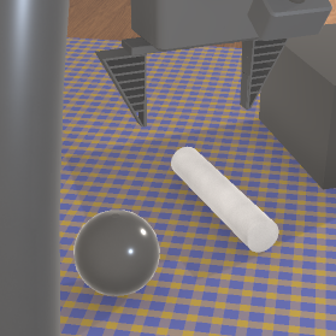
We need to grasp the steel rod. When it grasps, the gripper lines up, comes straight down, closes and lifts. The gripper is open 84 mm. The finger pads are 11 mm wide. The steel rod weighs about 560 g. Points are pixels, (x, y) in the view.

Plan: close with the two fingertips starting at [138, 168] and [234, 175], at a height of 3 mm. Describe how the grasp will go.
It slips out as the fingers close.
